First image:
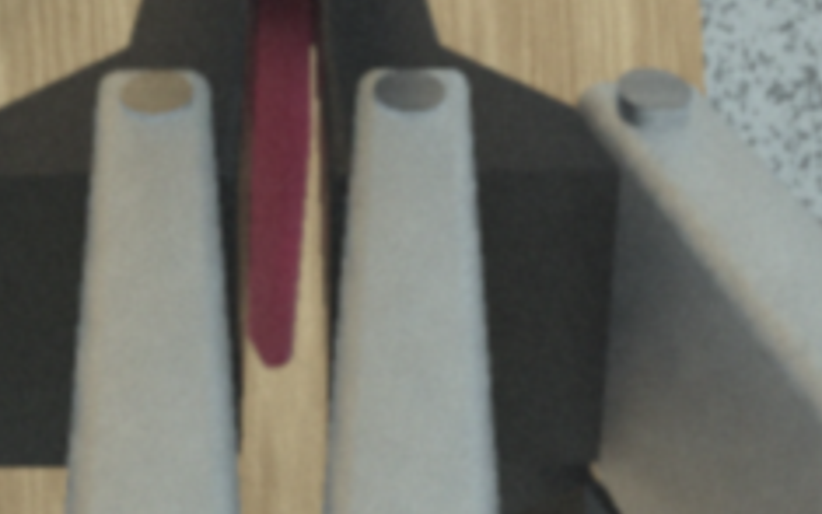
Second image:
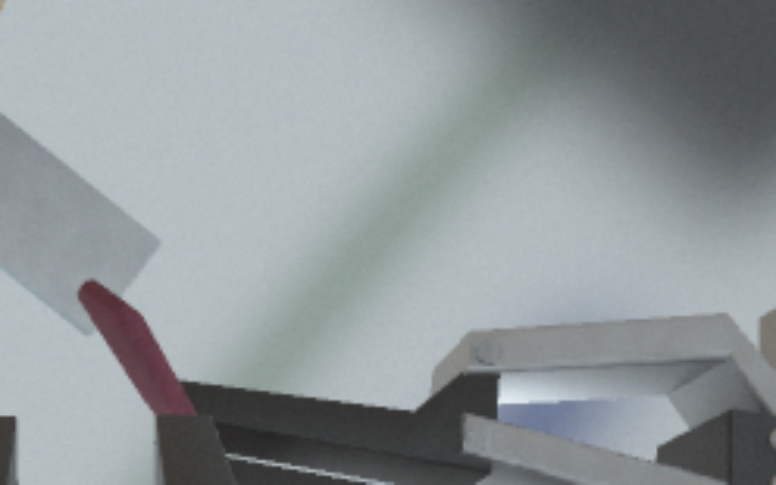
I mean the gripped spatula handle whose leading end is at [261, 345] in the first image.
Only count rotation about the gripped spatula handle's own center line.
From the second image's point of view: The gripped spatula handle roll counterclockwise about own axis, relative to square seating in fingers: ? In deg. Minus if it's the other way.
-30

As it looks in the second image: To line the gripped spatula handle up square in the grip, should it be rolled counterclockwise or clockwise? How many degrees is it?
counterclockwise, 30 degrees

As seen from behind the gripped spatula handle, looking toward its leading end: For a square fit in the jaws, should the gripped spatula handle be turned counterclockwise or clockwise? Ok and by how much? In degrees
clockwise, 30 degrees

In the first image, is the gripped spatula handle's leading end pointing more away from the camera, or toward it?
away

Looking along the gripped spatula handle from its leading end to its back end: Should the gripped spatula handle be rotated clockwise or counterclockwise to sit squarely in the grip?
counterclockwise
